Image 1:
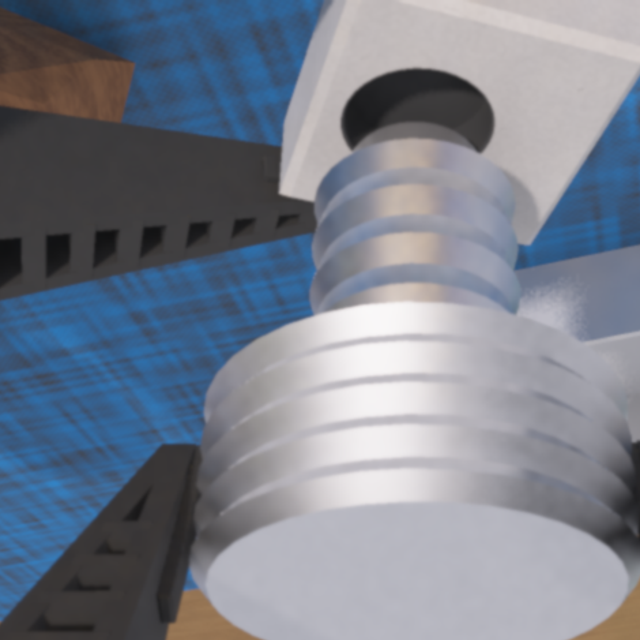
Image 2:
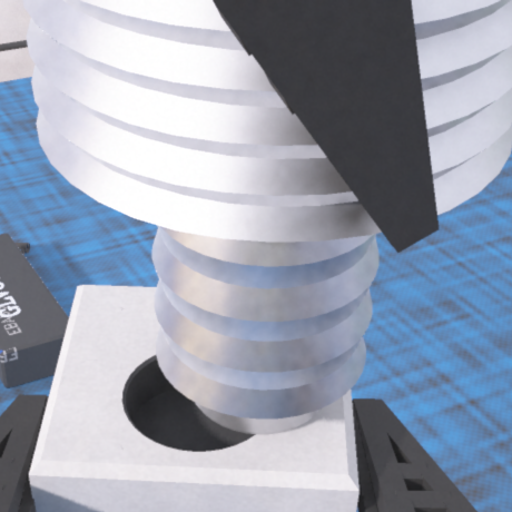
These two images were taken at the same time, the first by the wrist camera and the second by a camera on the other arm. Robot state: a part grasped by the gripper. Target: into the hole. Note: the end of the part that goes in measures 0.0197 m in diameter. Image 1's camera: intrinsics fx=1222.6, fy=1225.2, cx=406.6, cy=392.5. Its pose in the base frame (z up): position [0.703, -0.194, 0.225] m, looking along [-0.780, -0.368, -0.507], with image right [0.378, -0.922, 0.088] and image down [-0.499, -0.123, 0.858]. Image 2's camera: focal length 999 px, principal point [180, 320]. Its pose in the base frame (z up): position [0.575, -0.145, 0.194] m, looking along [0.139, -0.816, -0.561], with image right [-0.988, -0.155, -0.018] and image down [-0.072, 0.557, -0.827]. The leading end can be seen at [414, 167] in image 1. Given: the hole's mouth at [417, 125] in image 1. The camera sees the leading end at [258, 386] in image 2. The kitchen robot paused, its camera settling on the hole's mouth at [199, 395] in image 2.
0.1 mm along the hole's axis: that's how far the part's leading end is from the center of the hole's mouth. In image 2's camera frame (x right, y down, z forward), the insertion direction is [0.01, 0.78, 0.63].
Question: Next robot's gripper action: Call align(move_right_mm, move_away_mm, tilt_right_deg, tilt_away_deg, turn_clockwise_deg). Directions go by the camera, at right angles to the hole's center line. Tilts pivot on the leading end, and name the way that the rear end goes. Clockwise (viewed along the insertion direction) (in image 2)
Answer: align(-8.2, -2.0, 0, 0, 0)
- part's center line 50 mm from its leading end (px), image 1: [416, 476]
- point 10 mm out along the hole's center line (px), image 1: [418, 180]
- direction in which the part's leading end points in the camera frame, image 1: [0.00, -0.85, 0.52]
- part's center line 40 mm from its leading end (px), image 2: [270, 130]
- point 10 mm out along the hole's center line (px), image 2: [198, 340]
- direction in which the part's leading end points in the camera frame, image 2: [0.01, 0.78, 0.63]
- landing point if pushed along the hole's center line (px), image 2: [258, 387]
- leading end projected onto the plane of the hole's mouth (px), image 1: [414, 167]
